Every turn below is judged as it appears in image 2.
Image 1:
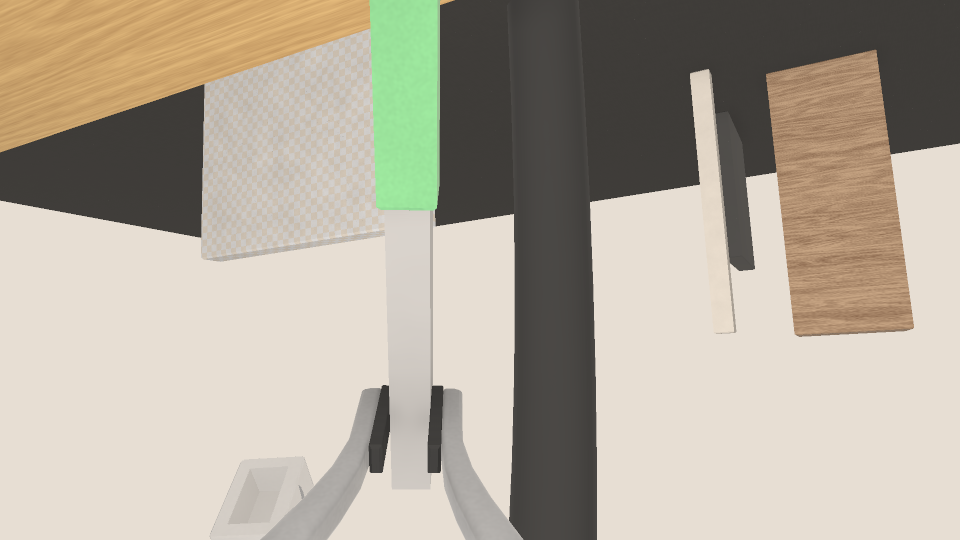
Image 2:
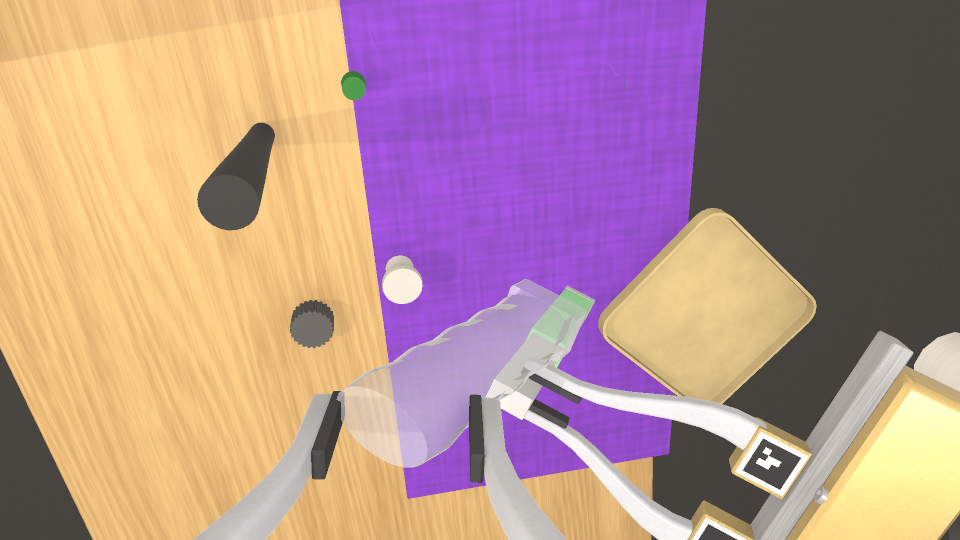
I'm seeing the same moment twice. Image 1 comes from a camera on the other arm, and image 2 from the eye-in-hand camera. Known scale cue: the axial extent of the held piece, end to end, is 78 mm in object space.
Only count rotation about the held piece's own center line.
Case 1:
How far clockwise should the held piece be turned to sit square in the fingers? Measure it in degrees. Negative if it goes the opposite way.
-17.1
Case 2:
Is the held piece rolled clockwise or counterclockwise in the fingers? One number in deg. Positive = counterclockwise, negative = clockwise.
-17.1
